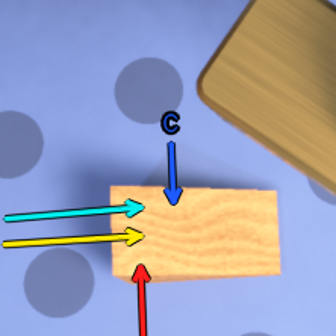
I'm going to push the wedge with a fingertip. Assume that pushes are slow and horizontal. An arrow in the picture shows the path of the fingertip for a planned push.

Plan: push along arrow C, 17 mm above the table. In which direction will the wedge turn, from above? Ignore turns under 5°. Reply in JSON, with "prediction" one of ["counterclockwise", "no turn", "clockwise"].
{"prediction": "no turn"}
